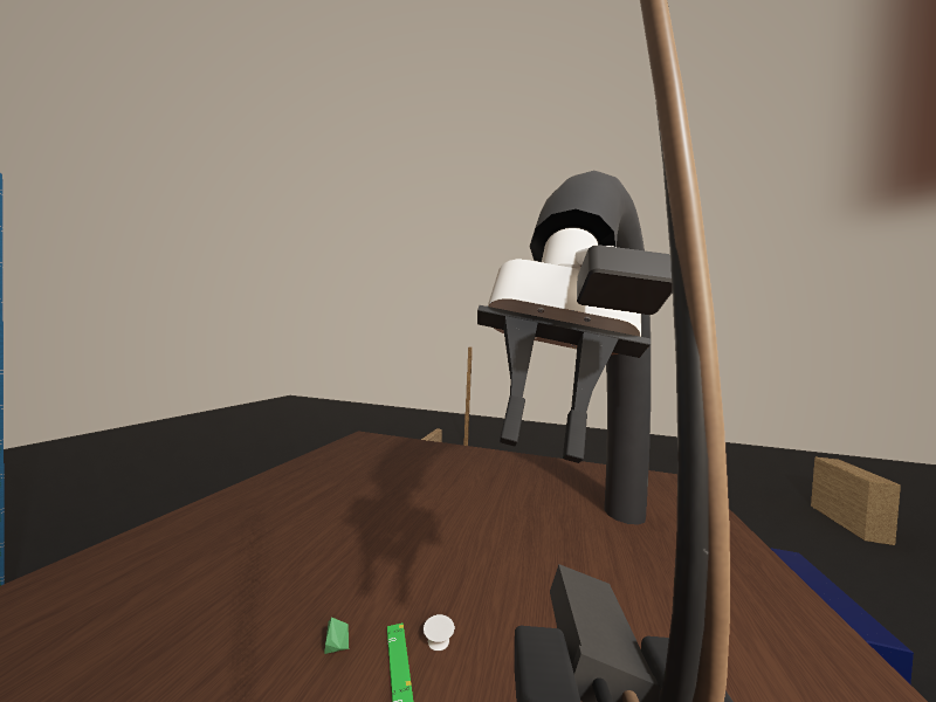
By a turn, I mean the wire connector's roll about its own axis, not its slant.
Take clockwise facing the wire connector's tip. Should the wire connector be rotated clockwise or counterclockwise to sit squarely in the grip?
clockwise
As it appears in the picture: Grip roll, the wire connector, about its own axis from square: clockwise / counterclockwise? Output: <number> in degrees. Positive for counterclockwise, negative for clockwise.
-17
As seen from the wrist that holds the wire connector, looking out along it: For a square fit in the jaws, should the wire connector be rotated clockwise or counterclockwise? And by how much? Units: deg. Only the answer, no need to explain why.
counterclockwise, 17°
